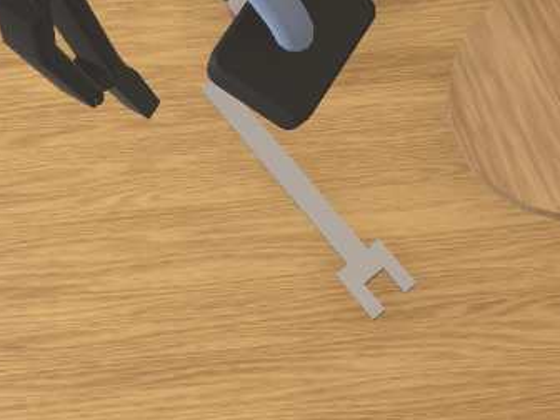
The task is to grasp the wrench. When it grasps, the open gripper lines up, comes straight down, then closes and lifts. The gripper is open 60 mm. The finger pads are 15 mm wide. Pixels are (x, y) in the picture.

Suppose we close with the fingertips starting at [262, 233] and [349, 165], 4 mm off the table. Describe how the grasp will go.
It's held firmly, and lifts cleanly.
